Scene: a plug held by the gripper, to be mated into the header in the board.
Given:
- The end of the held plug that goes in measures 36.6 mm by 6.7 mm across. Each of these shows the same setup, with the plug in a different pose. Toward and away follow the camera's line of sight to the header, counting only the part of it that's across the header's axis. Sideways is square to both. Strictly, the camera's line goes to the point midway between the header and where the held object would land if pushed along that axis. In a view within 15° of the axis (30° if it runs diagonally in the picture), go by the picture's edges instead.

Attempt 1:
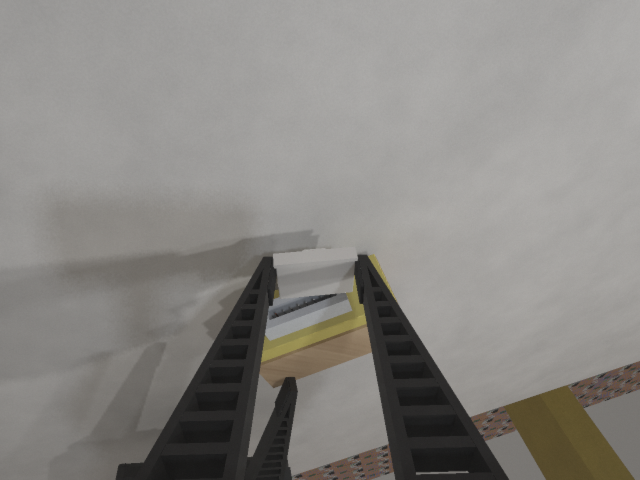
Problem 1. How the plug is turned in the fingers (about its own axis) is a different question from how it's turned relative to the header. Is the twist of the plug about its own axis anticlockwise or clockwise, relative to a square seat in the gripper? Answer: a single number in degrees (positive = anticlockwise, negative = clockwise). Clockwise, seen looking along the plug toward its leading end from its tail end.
5
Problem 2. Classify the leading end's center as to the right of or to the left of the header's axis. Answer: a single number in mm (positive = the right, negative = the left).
9.2

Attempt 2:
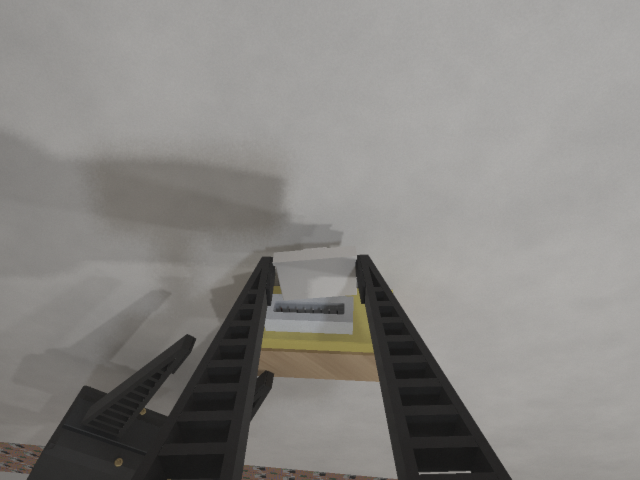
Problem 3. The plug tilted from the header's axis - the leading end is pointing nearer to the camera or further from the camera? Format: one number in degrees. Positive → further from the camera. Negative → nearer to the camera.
-7
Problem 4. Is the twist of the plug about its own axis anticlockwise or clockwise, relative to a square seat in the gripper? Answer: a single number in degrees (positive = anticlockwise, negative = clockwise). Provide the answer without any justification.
0
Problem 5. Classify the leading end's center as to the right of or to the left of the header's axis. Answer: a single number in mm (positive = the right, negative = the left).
6.1

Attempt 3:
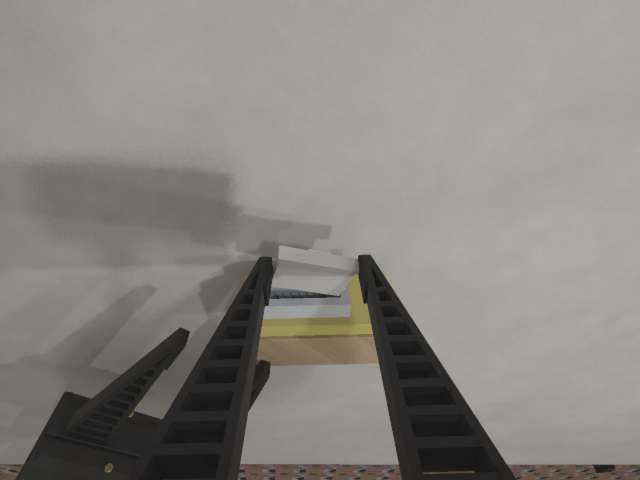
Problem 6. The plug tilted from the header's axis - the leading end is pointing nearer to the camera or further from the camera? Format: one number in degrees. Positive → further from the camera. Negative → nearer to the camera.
10
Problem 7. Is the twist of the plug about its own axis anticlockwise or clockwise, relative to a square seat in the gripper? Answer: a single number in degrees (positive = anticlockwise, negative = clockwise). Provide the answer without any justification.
-1
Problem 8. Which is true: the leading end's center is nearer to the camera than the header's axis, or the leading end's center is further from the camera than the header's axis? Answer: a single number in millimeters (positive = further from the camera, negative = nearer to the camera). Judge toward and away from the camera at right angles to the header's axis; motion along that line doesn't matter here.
0.1
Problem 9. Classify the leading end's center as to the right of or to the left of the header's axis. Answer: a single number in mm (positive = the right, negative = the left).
0.0

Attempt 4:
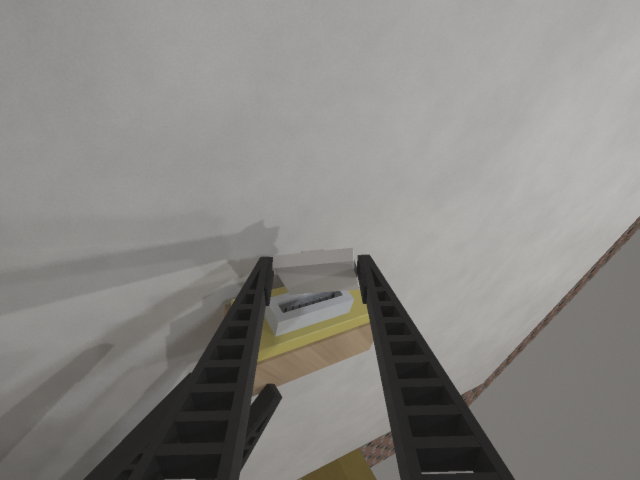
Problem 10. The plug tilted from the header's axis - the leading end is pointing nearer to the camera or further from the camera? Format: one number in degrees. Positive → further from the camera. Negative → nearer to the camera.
19
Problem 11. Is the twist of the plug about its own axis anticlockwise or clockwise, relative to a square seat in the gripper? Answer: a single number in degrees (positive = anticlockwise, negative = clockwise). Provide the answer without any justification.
-4
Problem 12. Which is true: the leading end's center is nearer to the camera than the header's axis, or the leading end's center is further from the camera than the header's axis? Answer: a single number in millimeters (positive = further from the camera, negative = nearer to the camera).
-1.2
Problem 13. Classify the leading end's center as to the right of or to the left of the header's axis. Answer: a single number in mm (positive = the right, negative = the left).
4.8

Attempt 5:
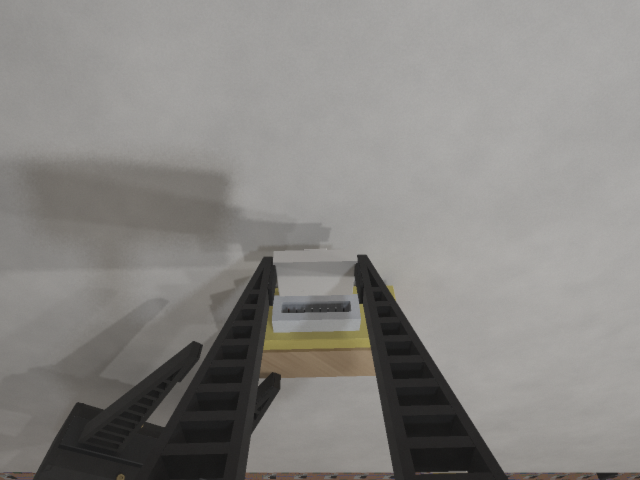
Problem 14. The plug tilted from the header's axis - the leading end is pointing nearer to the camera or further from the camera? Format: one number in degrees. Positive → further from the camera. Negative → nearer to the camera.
0
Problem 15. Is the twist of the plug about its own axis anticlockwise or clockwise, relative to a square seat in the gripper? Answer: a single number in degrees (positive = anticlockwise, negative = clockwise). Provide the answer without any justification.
0
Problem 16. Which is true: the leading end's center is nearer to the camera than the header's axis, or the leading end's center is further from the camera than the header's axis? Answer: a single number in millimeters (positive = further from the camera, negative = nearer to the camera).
0.0
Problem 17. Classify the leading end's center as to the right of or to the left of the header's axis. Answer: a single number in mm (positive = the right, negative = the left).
0.0

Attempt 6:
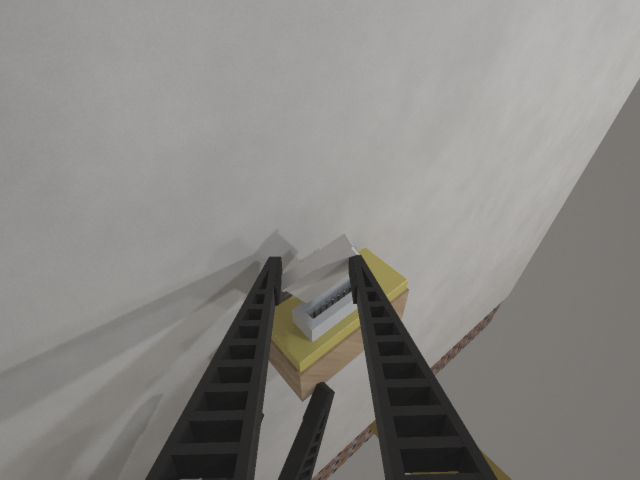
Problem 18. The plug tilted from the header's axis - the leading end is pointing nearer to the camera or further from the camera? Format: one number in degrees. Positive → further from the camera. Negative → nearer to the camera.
21
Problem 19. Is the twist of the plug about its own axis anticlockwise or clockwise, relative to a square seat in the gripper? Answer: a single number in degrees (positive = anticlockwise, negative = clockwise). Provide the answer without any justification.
25
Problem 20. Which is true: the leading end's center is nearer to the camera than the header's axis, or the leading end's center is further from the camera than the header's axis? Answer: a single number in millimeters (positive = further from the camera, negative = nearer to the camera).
1.7
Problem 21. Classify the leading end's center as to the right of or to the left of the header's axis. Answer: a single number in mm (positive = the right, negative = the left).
-1.6
